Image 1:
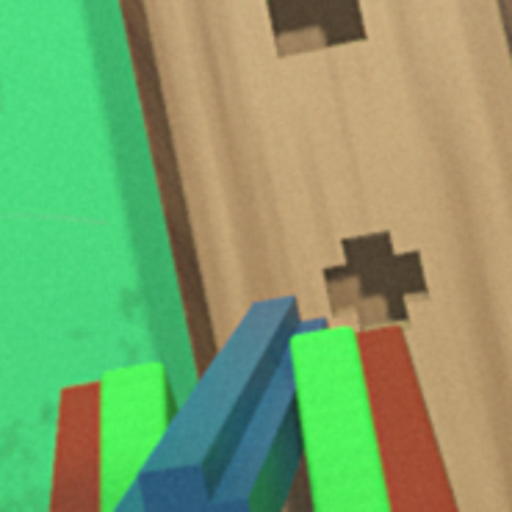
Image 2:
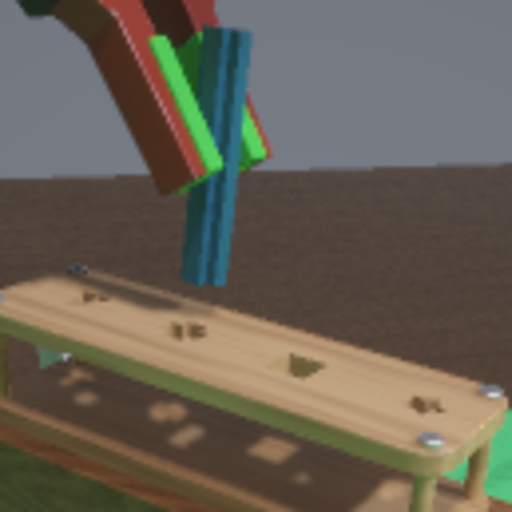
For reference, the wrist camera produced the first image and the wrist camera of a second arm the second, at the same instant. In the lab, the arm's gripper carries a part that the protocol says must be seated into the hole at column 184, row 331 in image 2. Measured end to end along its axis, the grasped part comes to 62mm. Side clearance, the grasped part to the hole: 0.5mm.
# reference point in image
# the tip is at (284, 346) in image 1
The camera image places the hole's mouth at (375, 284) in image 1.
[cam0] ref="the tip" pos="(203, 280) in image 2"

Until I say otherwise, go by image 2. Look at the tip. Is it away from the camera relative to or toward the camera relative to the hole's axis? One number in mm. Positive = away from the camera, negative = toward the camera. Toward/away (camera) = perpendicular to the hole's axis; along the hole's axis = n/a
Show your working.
Tip at (203, 280), hole at (184, 331)
Gap along the axis ≈ 10.1 mm
Pushed straight in, it lands at (202, 316)
Its miss has a component of 15.4 px away from the camera
Scale that way ≈ 1.35 px/mm
Offset = 15.4 / 1.35 = 11.4 mm
So: 11.4

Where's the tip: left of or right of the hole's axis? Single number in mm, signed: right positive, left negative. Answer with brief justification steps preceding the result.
Tip at (203, 280), hole at (184, 331)
Gap along the axis ≈ 10.1 mm
Pushed straight in, it lands at (202, 316)
Its miss has a component of 18.1 px right
Scale that way ≈ 3.75 px/mm
Offset = 18.1 / 3.75 = 4.8 mm
So: 4.8

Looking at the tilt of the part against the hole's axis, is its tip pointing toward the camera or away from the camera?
toward

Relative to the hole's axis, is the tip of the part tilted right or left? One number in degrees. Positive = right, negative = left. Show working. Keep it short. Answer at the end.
Tip at (203, 280)
50 mm back along its center line: (222, 82)
If it were straight, that would be at (206, 82)
The difference has a component of 16.2 px right
At about 4.09 px/mm, that's 16.2 / 4.09 = 4.0 mm
Its back end leans asin(4.0 / 50) = 5° that way, so its tip points left
So: -5
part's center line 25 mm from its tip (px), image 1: (254, 406)
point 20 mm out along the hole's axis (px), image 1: (384, 320)
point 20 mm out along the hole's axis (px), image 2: (184, 256)
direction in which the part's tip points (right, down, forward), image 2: [-0.14, 0.90, 0.42]
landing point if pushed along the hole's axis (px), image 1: (286, 326)
